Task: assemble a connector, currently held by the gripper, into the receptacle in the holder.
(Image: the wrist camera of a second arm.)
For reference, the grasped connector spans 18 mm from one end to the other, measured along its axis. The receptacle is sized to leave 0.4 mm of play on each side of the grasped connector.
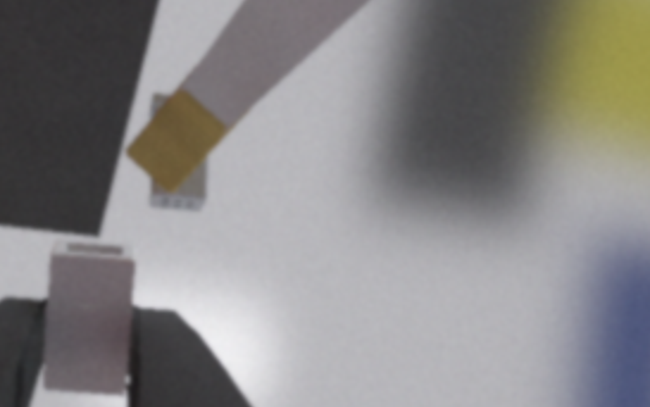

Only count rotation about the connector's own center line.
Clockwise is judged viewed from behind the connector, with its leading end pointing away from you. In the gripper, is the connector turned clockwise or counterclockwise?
counterclockwise
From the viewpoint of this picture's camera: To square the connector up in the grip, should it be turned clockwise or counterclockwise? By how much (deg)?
counterclockwise, 31.9°
